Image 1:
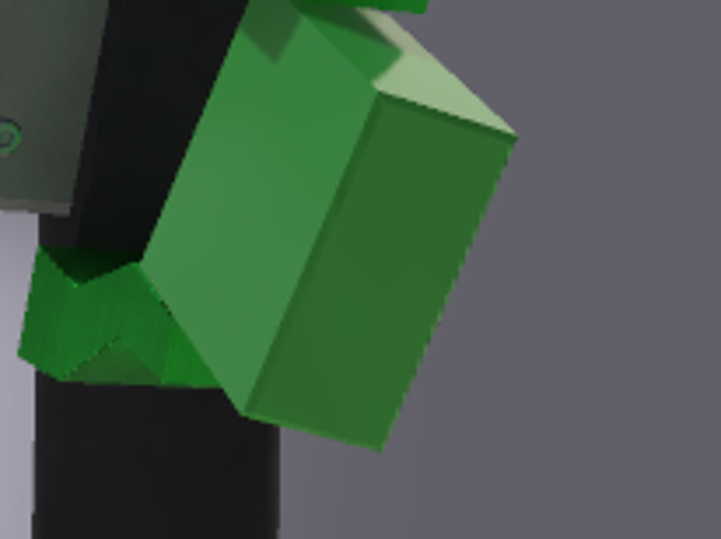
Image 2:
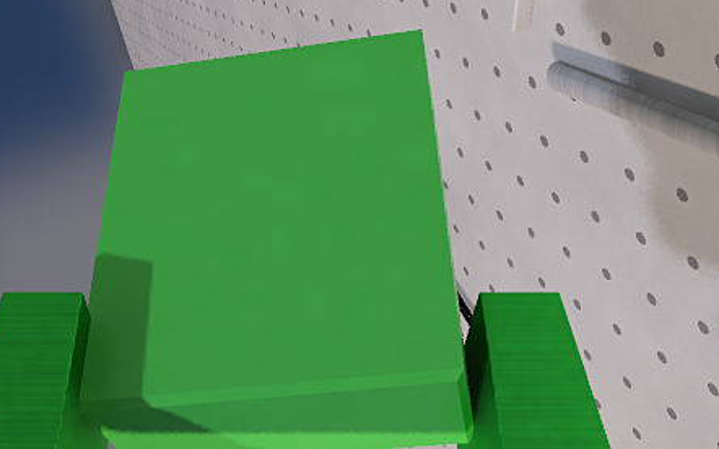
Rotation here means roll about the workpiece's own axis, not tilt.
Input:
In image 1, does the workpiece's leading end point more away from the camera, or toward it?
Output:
Toward
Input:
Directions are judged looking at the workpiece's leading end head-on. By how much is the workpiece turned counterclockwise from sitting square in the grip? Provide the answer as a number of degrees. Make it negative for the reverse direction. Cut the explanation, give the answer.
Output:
-12
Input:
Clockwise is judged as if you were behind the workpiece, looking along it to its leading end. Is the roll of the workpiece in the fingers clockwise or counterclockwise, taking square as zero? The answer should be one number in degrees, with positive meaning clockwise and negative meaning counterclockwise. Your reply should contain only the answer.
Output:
-12
